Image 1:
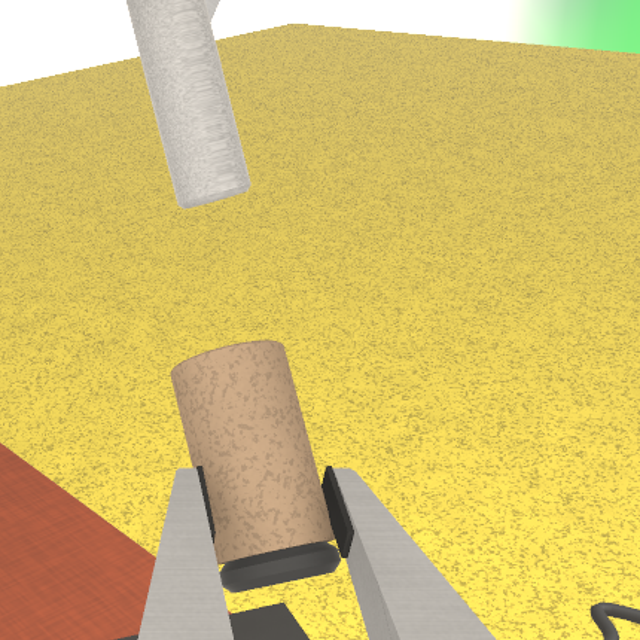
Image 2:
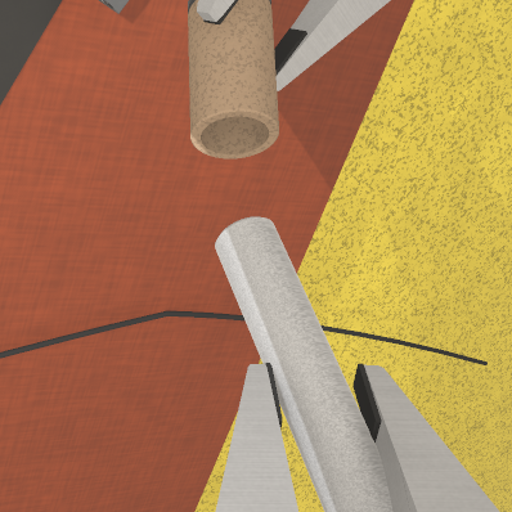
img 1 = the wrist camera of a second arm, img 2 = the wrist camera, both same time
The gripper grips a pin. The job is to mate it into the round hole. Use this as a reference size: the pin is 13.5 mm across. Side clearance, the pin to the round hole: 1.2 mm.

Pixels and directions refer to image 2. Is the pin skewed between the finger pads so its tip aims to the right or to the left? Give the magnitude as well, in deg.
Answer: 16.4° left
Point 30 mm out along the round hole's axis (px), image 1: (187, 205)
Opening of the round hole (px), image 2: (234, 136)
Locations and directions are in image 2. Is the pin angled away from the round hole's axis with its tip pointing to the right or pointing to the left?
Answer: Left
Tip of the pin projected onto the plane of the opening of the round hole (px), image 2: (238, 122)
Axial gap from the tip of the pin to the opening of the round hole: 28.5 mm
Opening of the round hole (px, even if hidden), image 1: (226, 358)
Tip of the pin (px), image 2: (243, 233)
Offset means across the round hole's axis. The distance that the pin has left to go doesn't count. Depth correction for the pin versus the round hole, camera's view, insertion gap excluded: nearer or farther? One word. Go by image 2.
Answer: farther
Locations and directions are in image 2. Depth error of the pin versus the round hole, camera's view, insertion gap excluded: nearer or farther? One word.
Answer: nearer
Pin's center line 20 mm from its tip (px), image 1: (188, 91)
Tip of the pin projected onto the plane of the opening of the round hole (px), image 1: (254, 348)
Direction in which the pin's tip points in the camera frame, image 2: [-0.26, -0.84, 0.48]
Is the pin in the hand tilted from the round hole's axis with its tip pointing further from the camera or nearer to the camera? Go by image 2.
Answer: Further
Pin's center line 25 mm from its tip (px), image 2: (285, 330)
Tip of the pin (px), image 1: (215, 200)
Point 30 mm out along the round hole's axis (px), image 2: (239, 251)
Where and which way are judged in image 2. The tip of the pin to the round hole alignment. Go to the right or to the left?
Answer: Left
